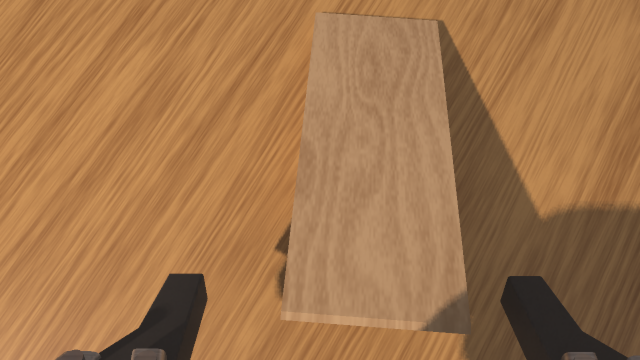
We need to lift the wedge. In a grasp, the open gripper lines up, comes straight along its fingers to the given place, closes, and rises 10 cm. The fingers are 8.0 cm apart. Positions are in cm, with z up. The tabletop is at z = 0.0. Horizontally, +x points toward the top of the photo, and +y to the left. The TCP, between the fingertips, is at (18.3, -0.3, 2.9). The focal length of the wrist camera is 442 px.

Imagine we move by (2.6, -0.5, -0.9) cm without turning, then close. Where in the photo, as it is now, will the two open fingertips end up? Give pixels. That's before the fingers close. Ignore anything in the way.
(235, 199) and (500, 201)

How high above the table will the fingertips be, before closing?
2.0 cm

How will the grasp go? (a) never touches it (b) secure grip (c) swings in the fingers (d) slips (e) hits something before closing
b
